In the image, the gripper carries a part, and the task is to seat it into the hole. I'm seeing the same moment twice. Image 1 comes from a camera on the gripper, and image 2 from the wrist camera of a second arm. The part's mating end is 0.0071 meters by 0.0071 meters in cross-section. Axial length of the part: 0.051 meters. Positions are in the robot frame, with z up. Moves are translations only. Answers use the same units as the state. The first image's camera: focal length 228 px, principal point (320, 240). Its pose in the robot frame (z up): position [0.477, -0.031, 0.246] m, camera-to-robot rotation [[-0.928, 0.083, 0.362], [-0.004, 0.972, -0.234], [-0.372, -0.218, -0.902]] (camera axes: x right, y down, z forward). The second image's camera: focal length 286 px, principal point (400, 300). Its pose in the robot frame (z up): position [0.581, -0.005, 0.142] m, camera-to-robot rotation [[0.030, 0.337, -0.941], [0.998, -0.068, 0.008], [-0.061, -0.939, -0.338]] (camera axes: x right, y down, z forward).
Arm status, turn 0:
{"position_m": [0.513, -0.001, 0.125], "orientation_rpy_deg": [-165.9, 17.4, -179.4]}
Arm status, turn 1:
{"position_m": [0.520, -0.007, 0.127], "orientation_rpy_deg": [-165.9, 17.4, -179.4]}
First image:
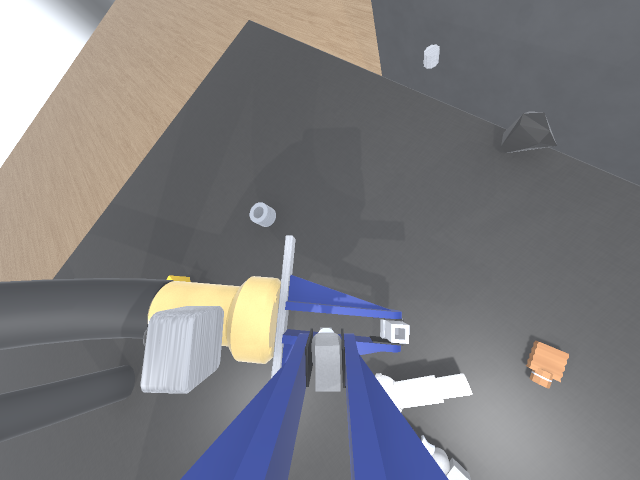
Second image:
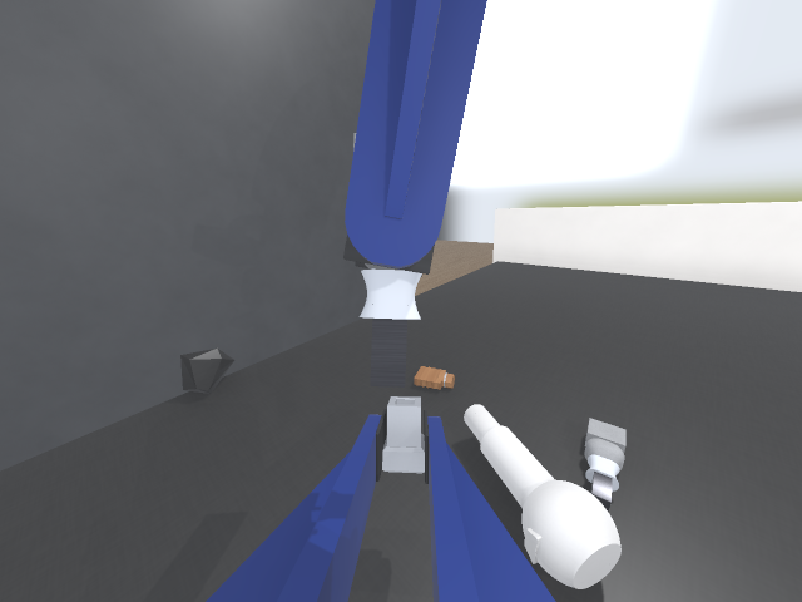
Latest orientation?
[-165.9, 17.4, -179.4]
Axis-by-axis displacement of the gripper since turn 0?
[0.007, -0.006, 0.002]
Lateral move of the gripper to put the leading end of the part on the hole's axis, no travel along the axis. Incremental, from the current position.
[-0.049, 0.005, -0.021]
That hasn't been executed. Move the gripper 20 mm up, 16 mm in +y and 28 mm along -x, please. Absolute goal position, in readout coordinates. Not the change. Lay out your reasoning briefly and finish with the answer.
Now at [0.520, -0.007, 0.127]
Move by [-0.028, 0.016, 0.020]
x: 0.520 - 0.028 = 0.492
y: -0.007 + 0.016 = 0.009
z: 0.127 + 0.020 = 0.147
Answer: [0.492, 0.009, 0.147]
